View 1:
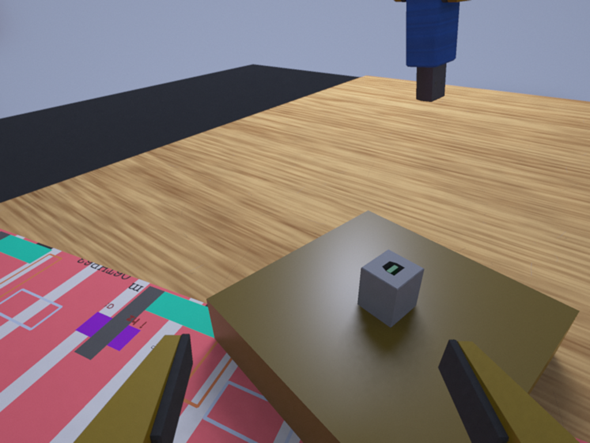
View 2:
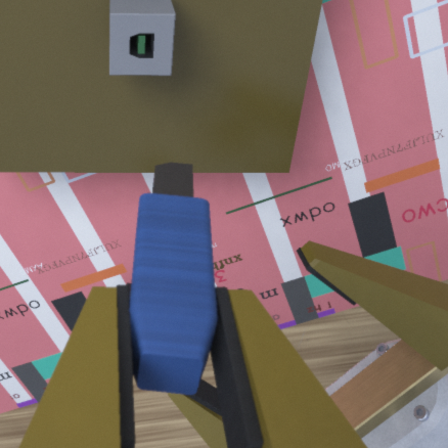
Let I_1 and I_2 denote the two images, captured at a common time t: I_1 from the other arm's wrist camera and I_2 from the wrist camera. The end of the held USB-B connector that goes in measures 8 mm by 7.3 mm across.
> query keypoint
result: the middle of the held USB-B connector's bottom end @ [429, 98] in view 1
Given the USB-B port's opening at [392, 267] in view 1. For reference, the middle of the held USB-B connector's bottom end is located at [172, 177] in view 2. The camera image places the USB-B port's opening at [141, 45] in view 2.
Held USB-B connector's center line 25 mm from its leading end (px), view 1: [432, 21]
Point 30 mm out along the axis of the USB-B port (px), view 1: [401, 214]
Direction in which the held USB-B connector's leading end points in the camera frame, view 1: [0.15, 0.84, 0.51]
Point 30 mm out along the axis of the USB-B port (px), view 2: [147, 85]
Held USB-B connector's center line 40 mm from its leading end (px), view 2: [169, 360]
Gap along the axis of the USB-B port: 79 mm
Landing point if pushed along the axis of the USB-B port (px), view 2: [147, 36]
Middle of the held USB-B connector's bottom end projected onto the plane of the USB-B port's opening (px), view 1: [399, 266]

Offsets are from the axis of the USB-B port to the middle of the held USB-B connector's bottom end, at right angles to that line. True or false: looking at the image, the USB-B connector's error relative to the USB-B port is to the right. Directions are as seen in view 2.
True

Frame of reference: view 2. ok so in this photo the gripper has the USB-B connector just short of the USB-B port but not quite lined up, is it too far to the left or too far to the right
too far to the right

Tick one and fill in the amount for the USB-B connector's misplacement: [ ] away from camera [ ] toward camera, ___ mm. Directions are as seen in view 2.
Toward camera, 3 mm

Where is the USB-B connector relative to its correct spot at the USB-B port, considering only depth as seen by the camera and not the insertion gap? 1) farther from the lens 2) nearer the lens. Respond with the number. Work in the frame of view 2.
2

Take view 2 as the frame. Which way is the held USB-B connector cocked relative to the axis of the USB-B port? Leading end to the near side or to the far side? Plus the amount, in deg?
Near side, 4°

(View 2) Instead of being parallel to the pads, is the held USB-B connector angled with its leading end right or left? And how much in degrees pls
Right, 6°

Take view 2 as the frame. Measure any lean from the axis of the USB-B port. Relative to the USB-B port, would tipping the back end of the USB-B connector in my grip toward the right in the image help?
Yes

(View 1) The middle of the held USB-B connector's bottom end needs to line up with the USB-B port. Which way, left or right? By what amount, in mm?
Left, 3 mm

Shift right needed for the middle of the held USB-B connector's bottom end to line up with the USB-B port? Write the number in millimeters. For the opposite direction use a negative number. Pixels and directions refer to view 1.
-3
